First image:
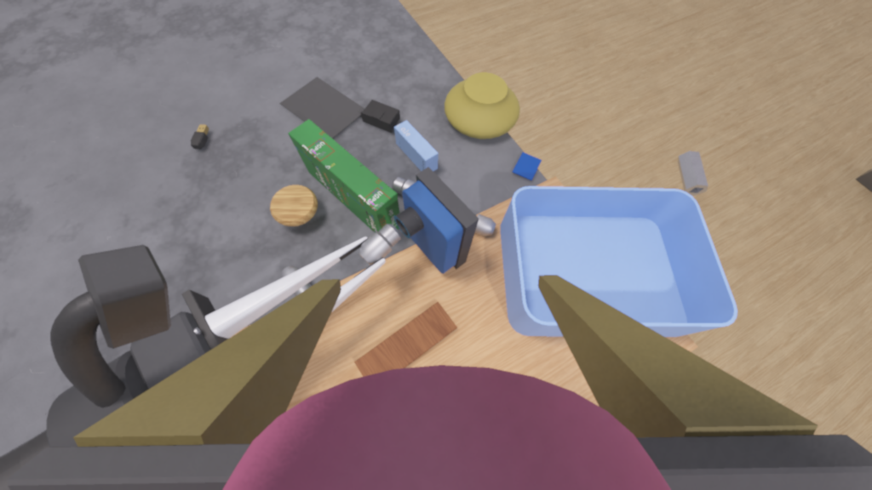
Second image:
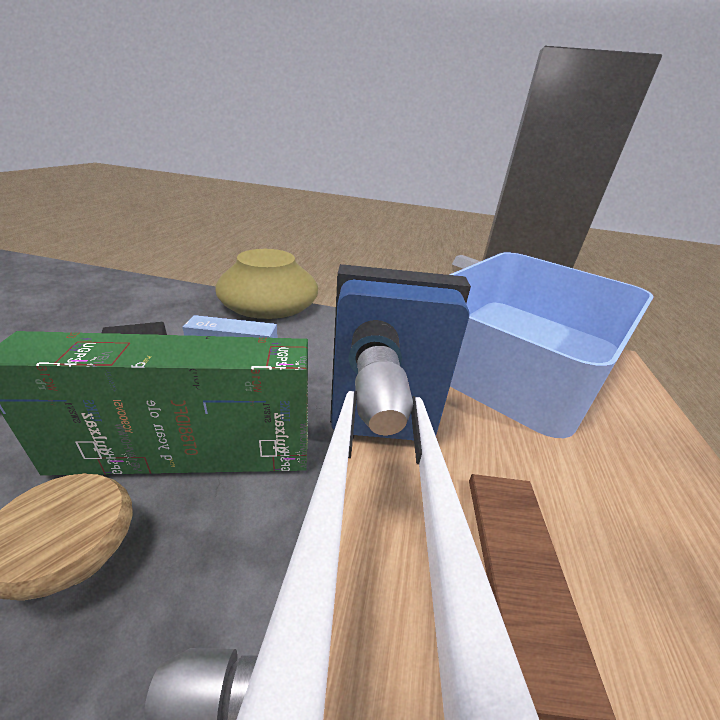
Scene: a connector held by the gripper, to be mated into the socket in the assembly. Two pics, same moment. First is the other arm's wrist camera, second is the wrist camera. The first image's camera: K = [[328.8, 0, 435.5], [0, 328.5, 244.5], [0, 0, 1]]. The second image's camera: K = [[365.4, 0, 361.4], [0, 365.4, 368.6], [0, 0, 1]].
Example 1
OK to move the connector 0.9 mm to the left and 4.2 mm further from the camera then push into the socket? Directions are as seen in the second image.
Not yet. Swing the connector's rear end 6° to the left and 6° nearer to the camera, pivoting on its leading end. Then make that move, and guide it straight in.

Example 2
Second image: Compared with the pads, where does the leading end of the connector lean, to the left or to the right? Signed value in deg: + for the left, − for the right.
+7

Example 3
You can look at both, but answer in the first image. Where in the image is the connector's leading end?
x=395, y=229

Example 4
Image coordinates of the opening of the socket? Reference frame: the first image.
x=401, y=227

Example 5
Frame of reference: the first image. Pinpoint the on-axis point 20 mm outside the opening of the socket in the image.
x=382, y=240

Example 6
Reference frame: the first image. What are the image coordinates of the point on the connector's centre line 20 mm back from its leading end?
x=377, y=246

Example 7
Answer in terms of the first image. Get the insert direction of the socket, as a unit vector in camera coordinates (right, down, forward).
[0.78, -0.57, 0.28]

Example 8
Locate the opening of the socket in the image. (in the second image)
x=375, y=358

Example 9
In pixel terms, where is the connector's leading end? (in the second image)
x=377, y=358

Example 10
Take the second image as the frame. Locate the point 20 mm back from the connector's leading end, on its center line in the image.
x=382, y=392

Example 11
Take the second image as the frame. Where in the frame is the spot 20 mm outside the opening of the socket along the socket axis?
x=374, y=386

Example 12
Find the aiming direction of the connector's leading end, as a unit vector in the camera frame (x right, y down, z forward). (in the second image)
[-0.07, -0.65, 0.76]

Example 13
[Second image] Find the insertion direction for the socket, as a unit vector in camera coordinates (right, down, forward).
[0.04, -0.57, 0.82]

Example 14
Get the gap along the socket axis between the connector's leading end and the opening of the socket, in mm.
6.3 mm

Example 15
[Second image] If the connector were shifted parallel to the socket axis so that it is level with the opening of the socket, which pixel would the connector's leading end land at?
x=377, y=350

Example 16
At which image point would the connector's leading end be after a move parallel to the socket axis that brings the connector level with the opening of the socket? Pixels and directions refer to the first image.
x=401, y=225

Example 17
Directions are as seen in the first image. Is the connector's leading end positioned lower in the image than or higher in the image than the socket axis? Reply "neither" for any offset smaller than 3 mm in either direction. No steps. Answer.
neither

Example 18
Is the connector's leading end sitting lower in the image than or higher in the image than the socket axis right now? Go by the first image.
higher

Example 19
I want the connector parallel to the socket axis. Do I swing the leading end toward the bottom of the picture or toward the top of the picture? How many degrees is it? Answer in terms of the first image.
down, 9°

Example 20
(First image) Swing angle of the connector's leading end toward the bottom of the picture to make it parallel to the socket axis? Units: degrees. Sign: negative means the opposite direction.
+9
